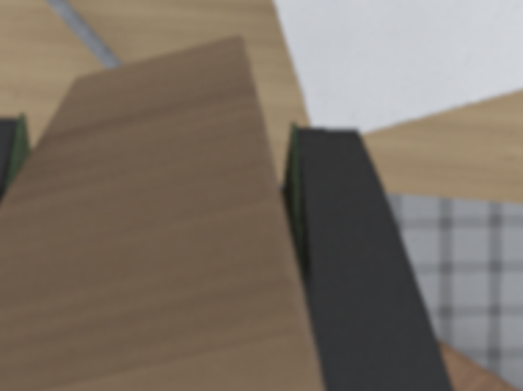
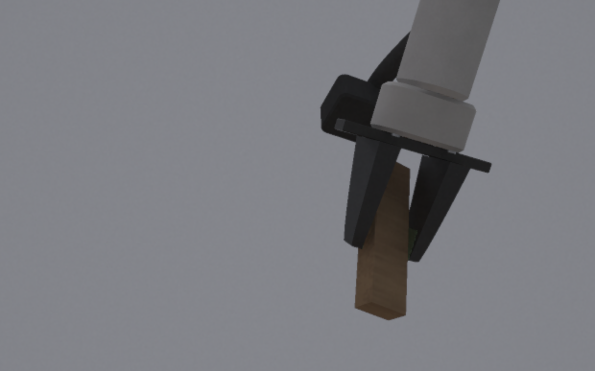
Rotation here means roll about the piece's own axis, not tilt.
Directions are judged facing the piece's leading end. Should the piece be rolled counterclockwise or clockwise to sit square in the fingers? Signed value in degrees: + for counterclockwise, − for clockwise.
17
